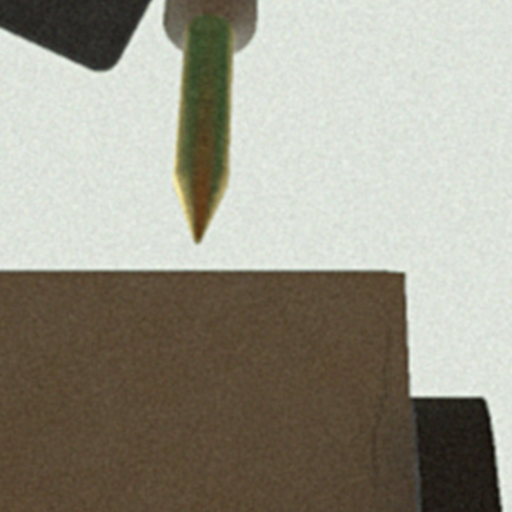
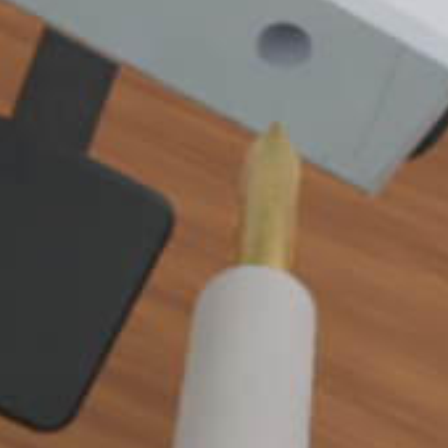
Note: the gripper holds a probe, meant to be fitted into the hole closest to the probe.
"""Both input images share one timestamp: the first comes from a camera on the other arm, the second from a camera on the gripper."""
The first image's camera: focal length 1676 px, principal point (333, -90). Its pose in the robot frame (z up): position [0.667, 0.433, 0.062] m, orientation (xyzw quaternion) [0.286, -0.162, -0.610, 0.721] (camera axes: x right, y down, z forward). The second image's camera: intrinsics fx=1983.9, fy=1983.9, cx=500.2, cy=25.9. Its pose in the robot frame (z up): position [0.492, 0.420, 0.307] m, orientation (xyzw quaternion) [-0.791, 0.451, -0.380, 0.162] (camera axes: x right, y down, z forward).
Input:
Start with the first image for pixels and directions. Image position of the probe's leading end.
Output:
(197, 241)
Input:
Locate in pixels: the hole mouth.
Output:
(177, 352)
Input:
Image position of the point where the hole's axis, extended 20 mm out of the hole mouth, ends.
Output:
(195, 154)
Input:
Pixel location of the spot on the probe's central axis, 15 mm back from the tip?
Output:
(204, 118)
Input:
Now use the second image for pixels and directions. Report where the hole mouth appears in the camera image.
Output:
(284, 46)
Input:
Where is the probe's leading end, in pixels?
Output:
(276, 122)
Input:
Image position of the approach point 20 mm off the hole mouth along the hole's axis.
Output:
(265, 179)
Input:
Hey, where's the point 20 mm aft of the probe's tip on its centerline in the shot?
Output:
(262, 248)
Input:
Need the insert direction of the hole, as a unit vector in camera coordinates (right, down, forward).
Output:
[-0.01, -0.53, 0.85]
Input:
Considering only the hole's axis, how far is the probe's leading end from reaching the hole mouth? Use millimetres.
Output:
9.3 mm
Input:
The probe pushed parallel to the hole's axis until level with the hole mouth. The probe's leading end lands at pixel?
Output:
(284, 62)
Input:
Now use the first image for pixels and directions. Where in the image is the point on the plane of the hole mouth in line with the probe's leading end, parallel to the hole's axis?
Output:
(189, 339)
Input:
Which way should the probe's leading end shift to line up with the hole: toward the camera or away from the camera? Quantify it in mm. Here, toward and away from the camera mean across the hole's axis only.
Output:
1.6 mm away
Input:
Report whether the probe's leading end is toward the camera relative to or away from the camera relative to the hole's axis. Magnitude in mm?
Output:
1.6 mm toward
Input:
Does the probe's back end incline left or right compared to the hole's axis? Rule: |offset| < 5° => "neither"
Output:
neither
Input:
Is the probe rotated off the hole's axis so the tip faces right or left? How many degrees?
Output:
1° right
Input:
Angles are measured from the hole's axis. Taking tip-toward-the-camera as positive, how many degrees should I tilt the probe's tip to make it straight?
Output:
-6 degrees
